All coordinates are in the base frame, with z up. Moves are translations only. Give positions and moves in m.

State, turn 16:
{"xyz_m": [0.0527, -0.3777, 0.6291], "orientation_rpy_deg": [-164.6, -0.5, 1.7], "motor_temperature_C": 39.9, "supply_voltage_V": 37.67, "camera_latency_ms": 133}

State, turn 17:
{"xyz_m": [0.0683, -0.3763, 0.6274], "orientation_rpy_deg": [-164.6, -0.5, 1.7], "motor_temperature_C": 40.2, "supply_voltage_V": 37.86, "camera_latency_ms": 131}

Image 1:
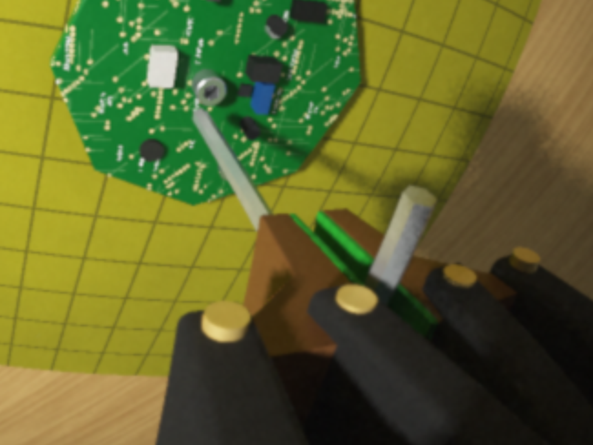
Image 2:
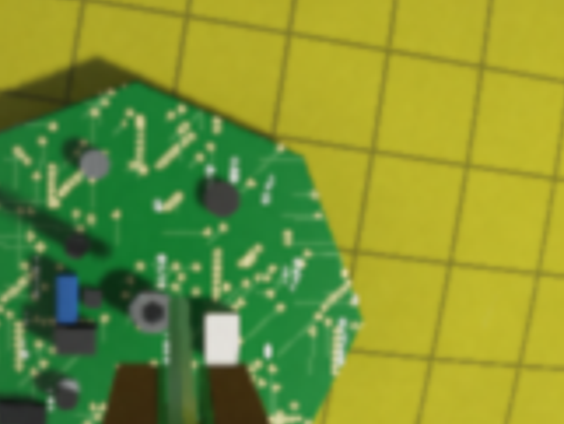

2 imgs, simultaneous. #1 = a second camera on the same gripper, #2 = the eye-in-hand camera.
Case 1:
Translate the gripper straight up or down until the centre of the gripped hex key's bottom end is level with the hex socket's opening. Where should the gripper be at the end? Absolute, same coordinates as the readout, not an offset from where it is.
[0.0683, -0.3763, 0.6204]
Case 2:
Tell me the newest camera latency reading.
131 ms
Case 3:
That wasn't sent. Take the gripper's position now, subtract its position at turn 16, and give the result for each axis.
[0.0156, 0.0014, -0.0017]
